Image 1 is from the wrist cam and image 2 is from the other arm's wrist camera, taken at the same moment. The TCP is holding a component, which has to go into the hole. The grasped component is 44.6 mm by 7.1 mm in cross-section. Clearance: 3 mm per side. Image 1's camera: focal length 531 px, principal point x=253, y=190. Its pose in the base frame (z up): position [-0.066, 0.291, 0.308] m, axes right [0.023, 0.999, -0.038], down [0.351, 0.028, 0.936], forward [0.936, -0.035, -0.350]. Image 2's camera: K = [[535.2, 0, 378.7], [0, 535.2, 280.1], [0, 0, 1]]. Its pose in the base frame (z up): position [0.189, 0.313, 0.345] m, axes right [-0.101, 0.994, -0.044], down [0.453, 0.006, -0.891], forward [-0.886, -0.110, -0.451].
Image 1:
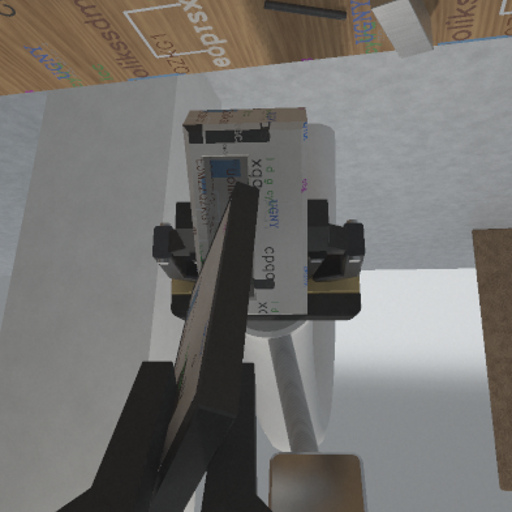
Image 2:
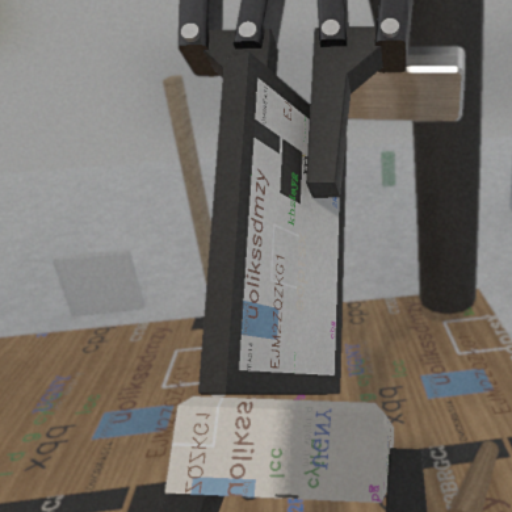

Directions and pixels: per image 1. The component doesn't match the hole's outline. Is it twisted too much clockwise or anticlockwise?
clockwise
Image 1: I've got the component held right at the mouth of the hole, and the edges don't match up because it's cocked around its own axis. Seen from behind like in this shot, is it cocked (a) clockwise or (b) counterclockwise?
a
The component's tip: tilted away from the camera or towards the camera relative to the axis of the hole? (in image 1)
towards
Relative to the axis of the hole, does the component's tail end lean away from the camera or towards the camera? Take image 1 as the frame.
away
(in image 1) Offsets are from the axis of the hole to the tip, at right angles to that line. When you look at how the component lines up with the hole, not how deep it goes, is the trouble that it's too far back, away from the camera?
Yes
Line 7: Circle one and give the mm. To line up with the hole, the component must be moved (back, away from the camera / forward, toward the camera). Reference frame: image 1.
Forward, toward the camera, 2 mm
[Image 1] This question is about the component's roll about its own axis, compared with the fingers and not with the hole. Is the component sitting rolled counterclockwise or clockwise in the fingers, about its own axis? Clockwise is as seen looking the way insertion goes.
clockwise
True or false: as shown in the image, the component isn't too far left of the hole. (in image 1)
False
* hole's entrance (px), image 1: x=230, y=232
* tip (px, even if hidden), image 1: x=223, y=242
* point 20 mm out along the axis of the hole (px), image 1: x=224, y=268
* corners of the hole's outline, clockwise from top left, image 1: x=203, y=157, x=247, y=156, x=254, y=298, x=215, y=298
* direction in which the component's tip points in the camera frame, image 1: [0.06, -0.51, 0.86]
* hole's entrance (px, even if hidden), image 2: x=287, y=410
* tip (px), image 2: x=279, y=394
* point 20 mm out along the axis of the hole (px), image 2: x=294, y=326
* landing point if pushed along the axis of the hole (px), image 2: x=278, y=409
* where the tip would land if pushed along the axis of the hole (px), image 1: x=224, y=236
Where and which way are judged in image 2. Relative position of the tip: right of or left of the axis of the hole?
left
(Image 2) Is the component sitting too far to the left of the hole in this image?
Yes
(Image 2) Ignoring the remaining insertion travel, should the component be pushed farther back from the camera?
Yes.
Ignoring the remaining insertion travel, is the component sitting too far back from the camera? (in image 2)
No.
